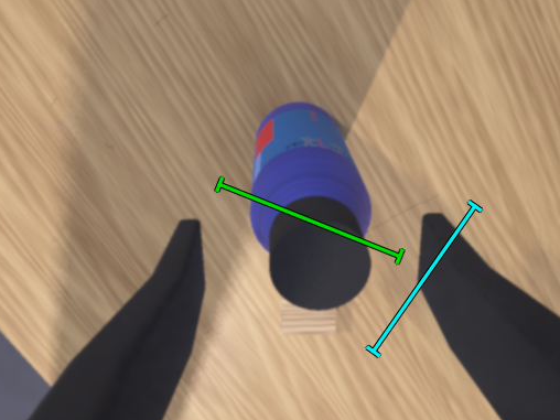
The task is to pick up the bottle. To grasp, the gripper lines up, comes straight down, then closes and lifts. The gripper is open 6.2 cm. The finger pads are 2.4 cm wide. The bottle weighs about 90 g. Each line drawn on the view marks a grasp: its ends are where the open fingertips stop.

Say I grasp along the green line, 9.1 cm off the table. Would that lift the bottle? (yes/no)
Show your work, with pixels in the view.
Open fingertips: (219, 184) and (399, 256)
Way in: clear.
The fingers overlap it by 2.3 cm from their tips.
Width at the pads: 3.0 cm
Once gripped, the pads press on it about 25° from head-on.
Weight: about 90 g
Center of mass: (305, 182), 0.3 cm horizontally from the middle of where it's gripped
The pads can hold that.
Answer: yes
